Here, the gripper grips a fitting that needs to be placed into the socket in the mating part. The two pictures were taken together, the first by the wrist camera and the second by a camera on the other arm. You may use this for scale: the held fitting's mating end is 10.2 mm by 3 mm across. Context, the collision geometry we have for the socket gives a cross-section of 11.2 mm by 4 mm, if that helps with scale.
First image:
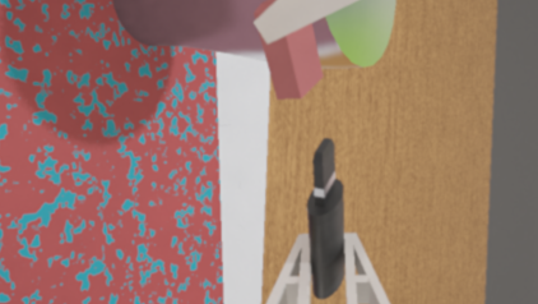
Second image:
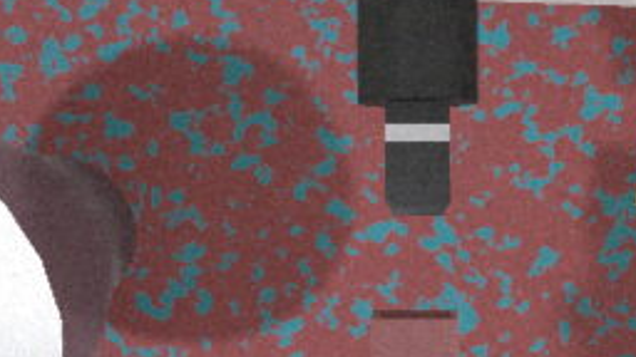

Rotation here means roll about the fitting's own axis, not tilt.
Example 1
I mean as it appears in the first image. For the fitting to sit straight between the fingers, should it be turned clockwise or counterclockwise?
Counterclockwise
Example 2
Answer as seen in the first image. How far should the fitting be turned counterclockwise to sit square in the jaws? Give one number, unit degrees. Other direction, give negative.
19
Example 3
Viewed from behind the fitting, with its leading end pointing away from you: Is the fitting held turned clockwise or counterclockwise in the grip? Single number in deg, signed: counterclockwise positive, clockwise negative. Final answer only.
19
